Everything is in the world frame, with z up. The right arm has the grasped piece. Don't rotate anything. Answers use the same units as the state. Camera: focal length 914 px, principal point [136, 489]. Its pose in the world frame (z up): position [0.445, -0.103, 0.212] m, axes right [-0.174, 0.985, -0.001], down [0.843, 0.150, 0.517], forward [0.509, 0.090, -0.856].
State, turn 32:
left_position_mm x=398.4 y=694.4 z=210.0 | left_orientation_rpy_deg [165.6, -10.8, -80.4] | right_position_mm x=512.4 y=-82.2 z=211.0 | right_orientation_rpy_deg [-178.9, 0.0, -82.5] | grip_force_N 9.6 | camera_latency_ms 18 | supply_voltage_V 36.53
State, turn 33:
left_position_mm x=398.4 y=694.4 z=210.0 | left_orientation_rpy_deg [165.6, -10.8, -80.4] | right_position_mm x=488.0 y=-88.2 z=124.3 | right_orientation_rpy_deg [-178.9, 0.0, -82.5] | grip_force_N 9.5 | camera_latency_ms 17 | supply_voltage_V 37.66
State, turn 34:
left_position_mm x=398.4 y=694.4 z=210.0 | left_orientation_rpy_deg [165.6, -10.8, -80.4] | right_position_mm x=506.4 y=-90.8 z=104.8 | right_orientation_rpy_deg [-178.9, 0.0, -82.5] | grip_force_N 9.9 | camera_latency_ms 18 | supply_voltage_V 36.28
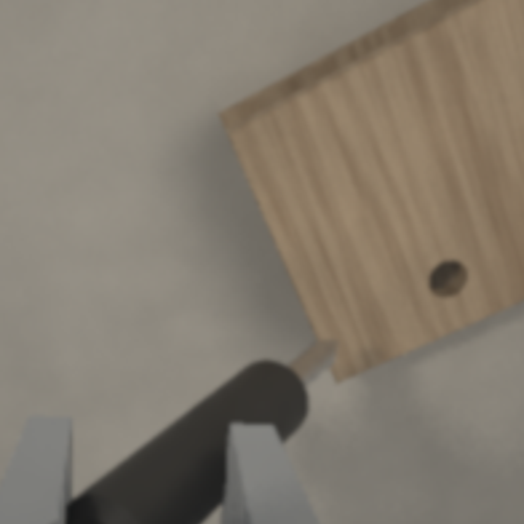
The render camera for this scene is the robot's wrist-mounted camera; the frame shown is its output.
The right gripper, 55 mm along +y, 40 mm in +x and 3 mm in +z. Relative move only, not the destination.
x=40.0 y=55.0 z=3.0

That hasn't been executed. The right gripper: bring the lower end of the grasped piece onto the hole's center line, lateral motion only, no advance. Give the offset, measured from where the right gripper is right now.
x=-7.7 y=27.0 z=0.0
